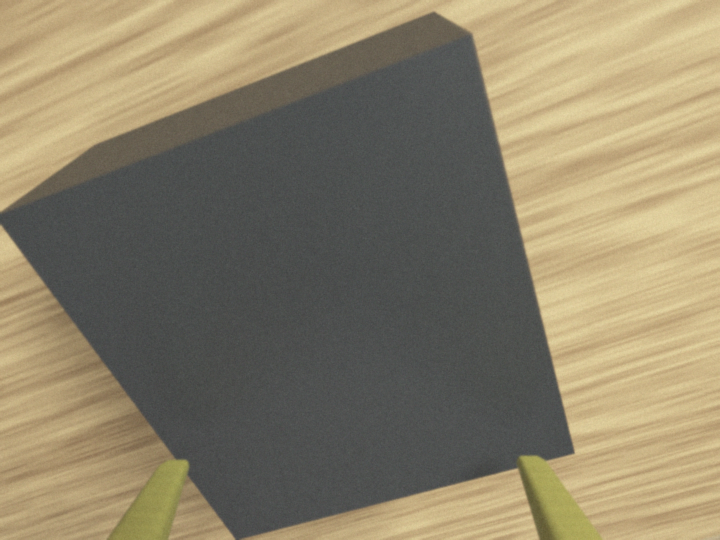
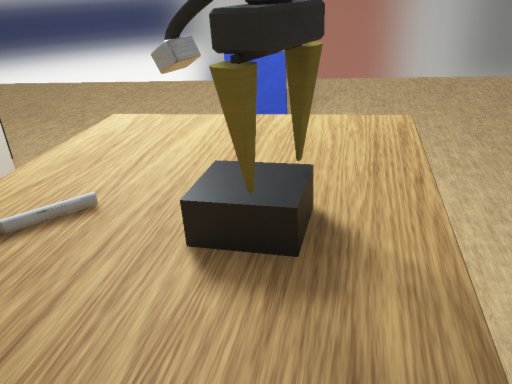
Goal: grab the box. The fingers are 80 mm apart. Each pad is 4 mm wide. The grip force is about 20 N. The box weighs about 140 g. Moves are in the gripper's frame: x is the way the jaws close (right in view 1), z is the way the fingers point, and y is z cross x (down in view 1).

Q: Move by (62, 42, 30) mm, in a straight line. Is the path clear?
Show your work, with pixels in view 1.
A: Path of the gripper's tip: (353, 462) to (543, 477)
Height above the table: 60 mm to 30 mm
After 25 mm, a finger hits the box at (275, 466).
Answer: No.
